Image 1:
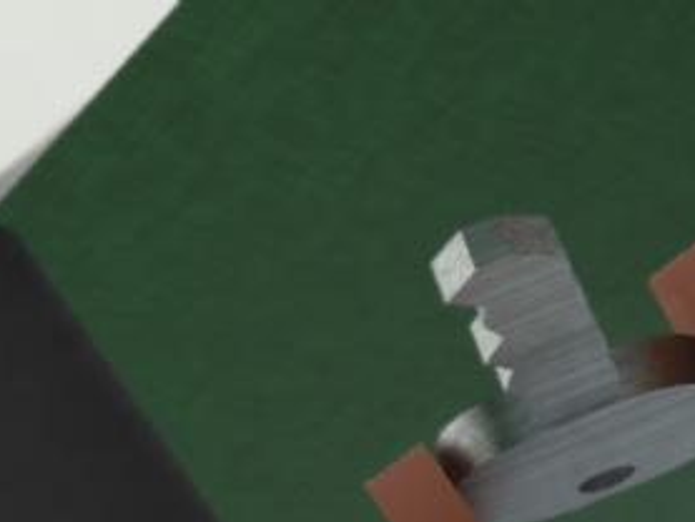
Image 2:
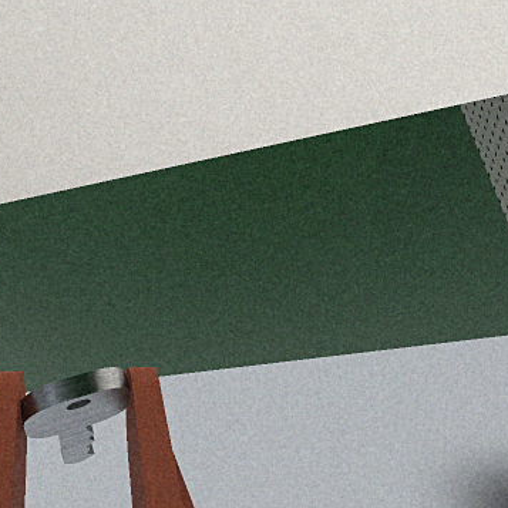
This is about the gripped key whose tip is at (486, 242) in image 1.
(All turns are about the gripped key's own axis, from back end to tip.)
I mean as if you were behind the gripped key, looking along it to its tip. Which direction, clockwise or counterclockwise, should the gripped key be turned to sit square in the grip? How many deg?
15° clockwise
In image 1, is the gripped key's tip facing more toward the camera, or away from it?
Toward
